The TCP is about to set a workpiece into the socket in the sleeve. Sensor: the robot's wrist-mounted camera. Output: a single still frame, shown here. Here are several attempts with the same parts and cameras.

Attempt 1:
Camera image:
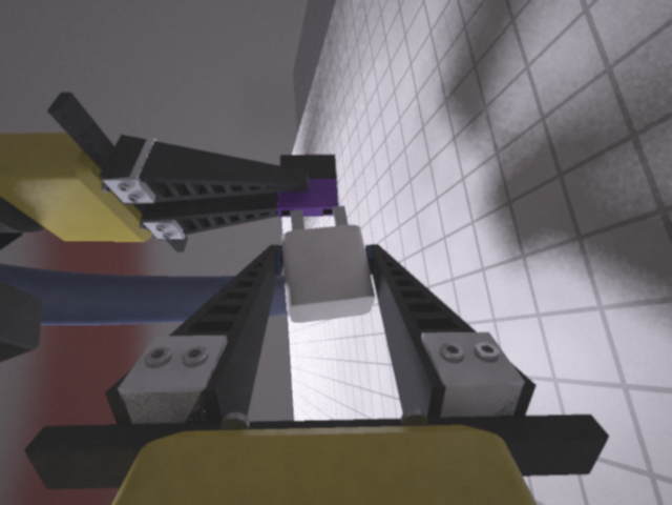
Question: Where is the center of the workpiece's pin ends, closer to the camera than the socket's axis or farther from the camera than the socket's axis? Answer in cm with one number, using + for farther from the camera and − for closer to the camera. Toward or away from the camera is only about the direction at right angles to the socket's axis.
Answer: -0.50

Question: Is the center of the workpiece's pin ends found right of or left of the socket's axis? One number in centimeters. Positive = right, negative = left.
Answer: 0.46

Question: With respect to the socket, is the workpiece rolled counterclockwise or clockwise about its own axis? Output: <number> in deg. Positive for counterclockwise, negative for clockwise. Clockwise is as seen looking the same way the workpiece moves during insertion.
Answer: 0
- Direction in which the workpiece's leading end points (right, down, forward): [-0.14, -0.87, 0.48]

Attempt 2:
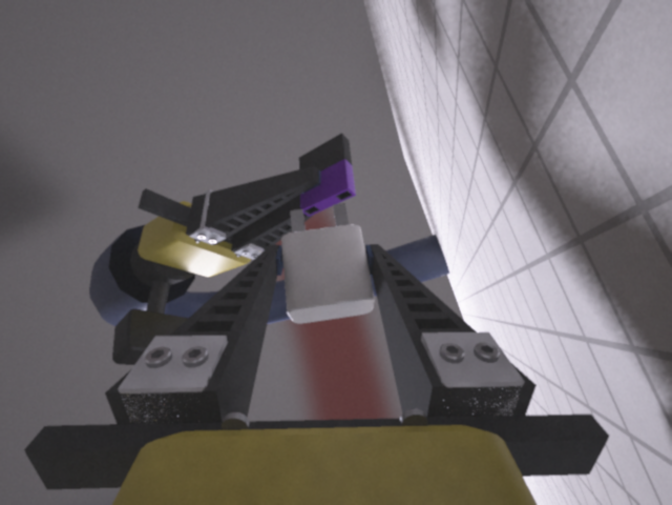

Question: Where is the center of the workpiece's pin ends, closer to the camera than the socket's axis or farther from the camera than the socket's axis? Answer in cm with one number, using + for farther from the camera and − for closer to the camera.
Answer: -0.90

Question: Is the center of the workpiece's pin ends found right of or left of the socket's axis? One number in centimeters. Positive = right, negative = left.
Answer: -0.53

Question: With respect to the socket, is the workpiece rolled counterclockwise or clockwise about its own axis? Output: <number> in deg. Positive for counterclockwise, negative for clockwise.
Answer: -32
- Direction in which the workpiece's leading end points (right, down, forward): [-0.14, -0.89, 0.43]

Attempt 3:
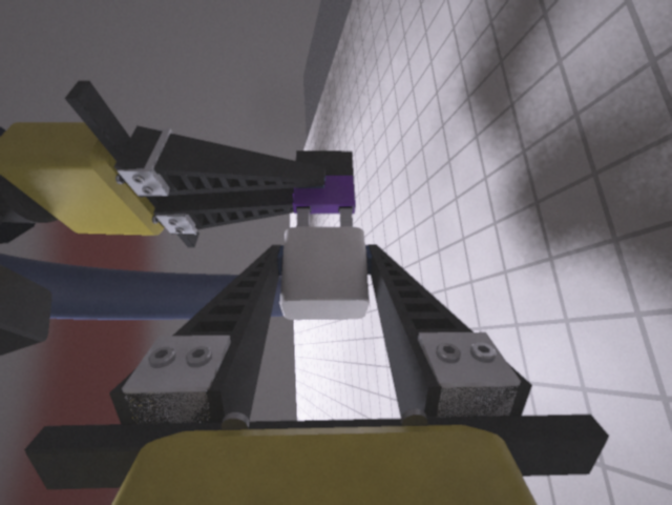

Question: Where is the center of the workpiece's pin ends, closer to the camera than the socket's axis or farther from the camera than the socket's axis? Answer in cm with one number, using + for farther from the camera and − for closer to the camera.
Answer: 0.00

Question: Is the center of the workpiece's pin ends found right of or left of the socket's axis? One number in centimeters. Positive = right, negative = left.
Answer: 0.00

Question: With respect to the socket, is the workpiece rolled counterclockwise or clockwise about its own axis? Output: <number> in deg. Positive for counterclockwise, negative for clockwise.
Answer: 0
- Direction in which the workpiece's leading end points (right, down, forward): [-0.02, -0.86, 0.51]

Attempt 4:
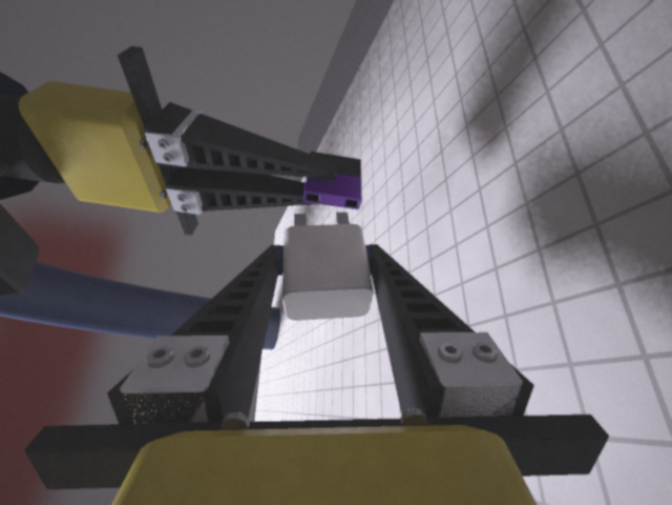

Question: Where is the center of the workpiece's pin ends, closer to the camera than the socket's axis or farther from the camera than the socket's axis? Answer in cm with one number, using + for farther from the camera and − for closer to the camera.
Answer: -0.07

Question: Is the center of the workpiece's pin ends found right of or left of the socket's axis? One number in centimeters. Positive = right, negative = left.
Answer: -0.56

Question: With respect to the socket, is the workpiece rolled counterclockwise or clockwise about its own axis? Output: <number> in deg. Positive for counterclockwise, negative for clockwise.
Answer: 7
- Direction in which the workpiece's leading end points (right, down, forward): [-0.08, -0.77, 0.63]

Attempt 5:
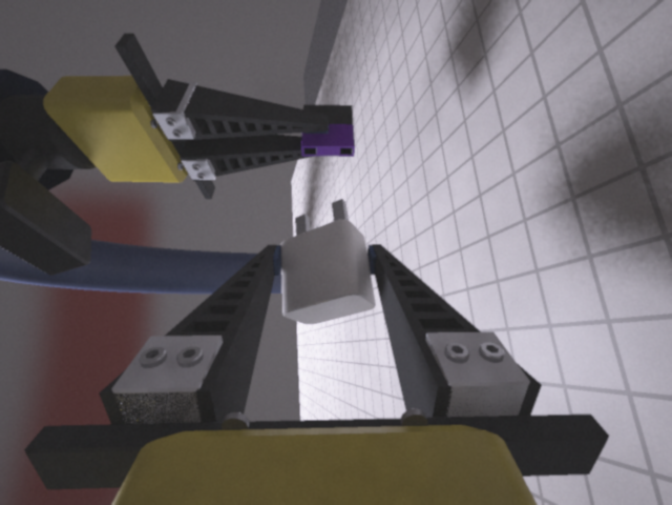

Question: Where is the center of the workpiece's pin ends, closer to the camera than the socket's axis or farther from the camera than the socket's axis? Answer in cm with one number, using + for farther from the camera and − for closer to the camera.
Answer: -0.55

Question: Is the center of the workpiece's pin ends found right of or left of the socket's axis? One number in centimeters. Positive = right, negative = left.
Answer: -0.48

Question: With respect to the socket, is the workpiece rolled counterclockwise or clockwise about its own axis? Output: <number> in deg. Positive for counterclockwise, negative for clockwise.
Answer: 29
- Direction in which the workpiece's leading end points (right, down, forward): [-0.10, -0.88, 0.47]

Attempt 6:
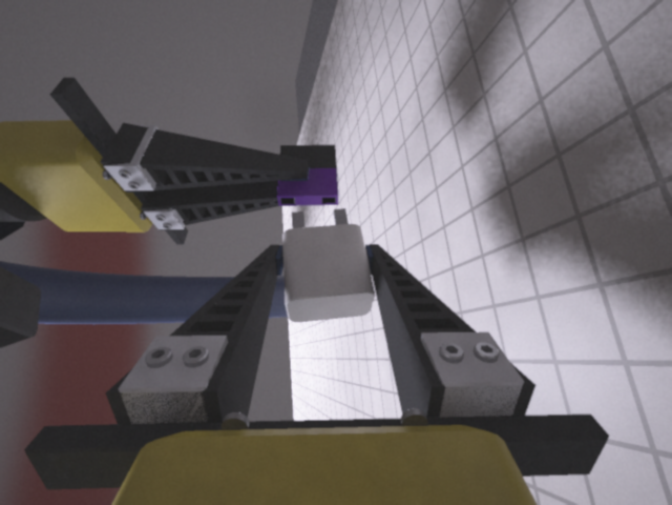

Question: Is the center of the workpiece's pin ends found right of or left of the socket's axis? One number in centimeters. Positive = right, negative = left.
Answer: 0.53

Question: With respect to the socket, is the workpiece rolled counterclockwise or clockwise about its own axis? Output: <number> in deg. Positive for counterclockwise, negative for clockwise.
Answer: -1
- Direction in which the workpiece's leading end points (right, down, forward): [-0.12, -0.83, 0.55]
